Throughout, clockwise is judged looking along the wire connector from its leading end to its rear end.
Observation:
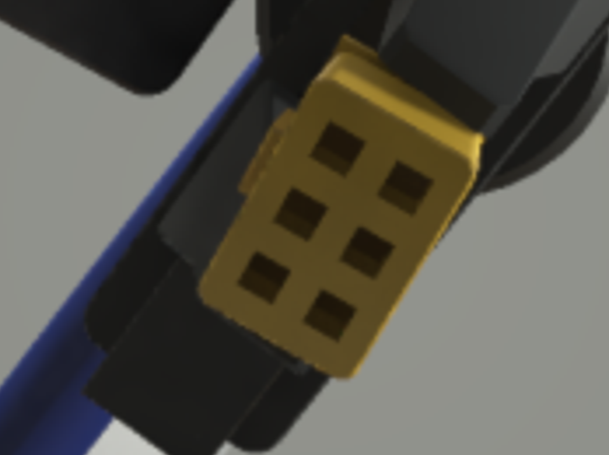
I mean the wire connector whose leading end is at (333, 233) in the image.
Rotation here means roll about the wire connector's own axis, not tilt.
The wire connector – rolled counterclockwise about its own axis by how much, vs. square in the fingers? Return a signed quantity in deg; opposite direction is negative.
+7
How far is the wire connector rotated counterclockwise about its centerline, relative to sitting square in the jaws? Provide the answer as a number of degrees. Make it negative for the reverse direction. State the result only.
+7
